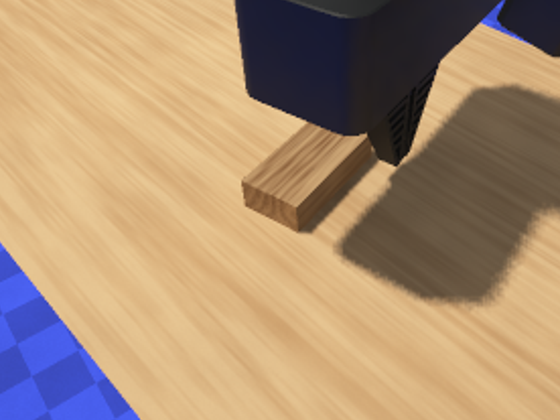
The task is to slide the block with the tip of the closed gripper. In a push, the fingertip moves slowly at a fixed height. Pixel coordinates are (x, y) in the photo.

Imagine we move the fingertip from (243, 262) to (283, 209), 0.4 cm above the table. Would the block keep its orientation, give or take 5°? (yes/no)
yes

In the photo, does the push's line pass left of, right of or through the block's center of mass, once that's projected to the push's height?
Through it

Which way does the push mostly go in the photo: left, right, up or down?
up
